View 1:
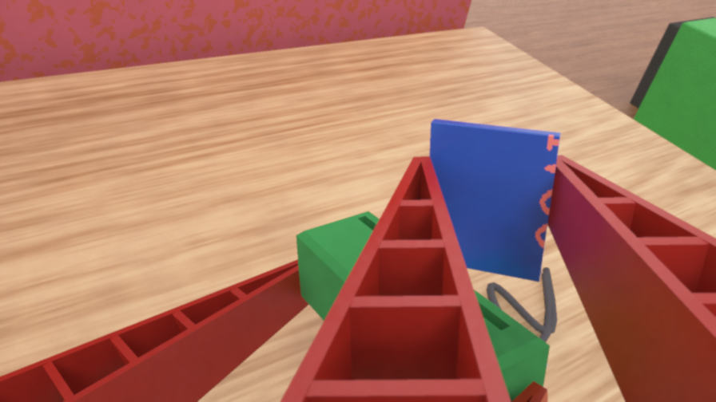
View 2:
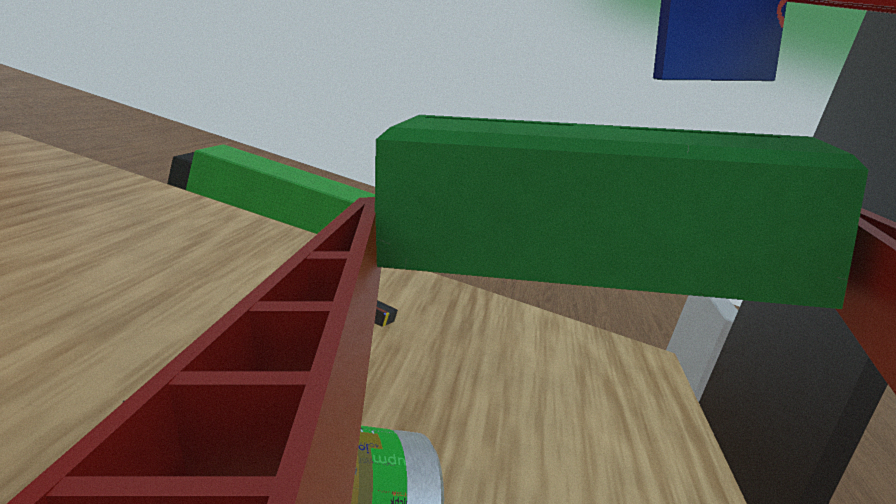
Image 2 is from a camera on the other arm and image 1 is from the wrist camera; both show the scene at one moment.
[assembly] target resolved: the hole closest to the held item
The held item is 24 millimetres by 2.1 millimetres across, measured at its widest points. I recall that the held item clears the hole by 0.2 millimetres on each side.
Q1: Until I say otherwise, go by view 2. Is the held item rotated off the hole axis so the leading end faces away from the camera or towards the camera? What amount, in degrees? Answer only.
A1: 0.0°
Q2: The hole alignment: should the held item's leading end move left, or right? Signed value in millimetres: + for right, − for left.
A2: -1.6
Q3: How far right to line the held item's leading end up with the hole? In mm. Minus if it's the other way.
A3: -1.6
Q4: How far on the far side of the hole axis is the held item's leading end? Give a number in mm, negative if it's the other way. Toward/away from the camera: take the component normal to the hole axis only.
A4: 2.1
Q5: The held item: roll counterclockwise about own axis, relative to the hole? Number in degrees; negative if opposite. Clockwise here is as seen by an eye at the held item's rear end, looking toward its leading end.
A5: 37.2
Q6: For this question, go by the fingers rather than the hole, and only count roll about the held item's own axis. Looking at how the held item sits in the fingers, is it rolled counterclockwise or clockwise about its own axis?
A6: clockwise
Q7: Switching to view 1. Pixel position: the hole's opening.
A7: [466, 298]
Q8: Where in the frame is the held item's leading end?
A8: [481, 268]
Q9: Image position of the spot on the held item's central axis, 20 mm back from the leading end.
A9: [489, 184]
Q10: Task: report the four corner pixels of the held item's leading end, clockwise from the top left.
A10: [428, 256], [540, 277], [539, 282], [425, 261]
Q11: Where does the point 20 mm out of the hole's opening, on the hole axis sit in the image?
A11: [472, 218]
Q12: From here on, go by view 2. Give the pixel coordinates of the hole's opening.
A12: [698, 132]
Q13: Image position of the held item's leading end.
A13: [716, 80]
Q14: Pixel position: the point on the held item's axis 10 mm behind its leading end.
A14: [724, 13]
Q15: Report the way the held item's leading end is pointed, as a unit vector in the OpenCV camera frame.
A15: [-0.04, 0.96, 0.27]
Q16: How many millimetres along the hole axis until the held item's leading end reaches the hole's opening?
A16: 8.0 mm
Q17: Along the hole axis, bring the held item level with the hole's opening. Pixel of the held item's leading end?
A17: [709, 131]
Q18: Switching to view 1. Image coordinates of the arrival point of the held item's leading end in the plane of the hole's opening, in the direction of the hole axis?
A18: [478, 299]
